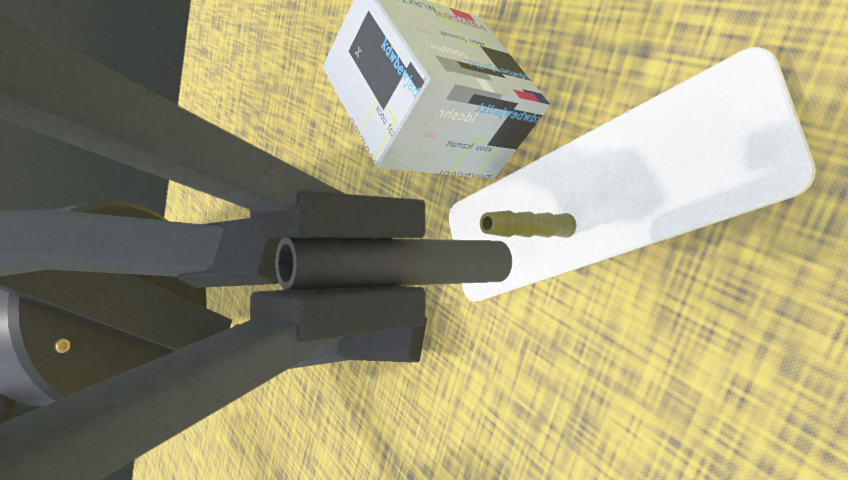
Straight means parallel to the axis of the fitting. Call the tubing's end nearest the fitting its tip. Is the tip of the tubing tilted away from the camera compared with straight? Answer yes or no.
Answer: no

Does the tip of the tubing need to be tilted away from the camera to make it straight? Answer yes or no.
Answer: yes

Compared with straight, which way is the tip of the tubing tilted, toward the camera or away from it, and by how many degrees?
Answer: Toward the camera, 4°

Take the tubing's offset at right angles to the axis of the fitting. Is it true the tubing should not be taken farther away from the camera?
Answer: No

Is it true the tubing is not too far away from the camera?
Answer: Yes

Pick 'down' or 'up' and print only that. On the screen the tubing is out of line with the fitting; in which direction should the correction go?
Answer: up

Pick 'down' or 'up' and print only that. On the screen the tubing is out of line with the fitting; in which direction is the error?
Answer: down

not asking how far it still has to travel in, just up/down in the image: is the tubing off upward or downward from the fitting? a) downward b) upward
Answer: a
